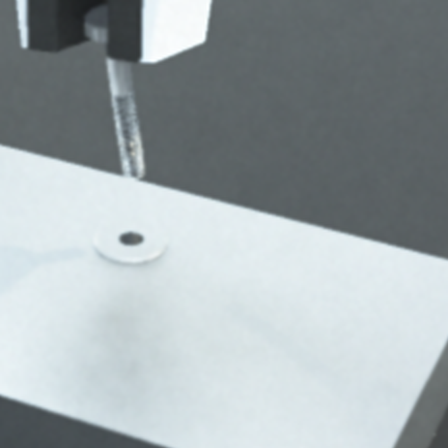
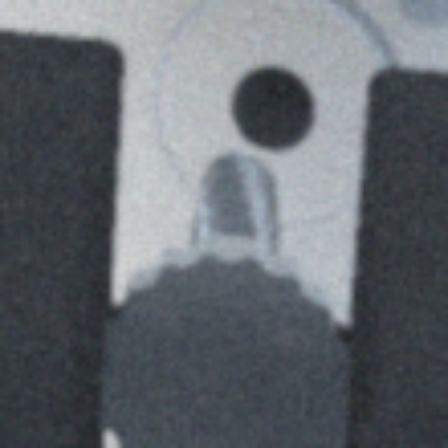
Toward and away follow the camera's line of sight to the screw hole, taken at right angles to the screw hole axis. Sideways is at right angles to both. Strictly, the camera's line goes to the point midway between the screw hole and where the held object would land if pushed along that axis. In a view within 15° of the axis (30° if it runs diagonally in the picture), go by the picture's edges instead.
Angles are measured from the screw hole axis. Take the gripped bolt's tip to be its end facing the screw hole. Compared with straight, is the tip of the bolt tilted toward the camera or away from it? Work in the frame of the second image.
The tip is tilted 6° away from the camera.
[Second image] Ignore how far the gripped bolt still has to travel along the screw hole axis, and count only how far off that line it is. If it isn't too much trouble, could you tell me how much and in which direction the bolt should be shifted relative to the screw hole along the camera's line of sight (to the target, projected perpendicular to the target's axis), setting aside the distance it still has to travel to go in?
0.8 mm toward the camera
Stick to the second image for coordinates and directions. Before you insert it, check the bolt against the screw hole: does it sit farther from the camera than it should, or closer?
Farther
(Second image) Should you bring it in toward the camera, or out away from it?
In toward the camera
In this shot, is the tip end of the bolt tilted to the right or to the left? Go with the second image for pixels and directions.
It's tilted to the left.
